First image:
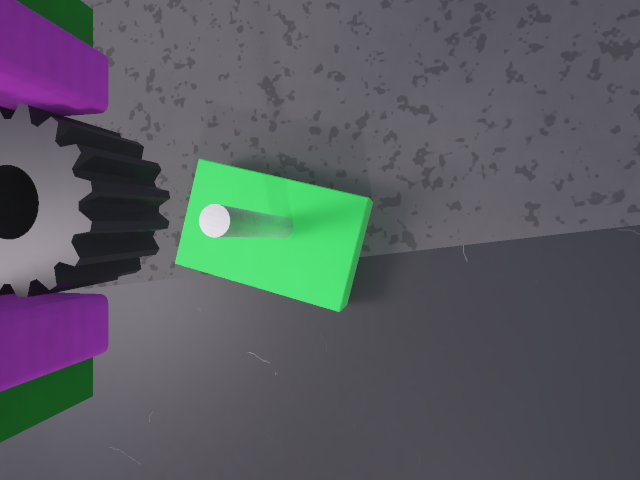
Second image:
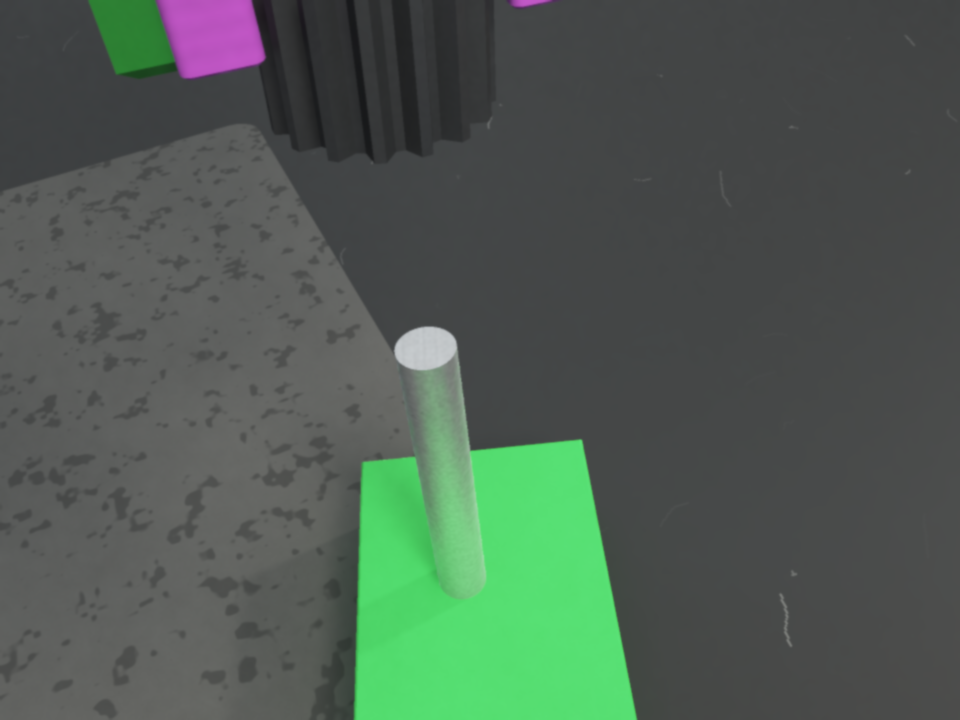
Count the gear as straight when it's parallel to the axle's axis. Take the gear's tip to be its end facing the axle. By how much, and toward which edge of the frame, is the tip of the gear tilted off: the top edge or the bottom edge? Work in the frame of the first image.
3° toward the top edge
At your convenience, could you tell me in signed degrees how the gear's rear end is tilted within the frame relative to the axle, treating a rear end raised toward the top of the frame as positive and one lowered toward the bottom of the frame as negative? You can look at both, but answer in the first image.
-3°
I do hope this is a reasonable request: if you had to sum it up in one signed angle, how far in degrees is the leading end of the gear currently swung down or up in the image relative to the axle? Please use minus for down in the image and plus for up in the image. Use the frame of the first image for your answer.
+3°
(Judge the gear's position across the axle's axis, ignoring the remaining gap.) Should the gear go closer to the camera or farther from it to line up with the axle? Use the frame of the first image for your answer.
Closer
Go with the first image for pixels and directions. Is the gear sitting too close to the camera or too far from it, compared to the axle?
Too far
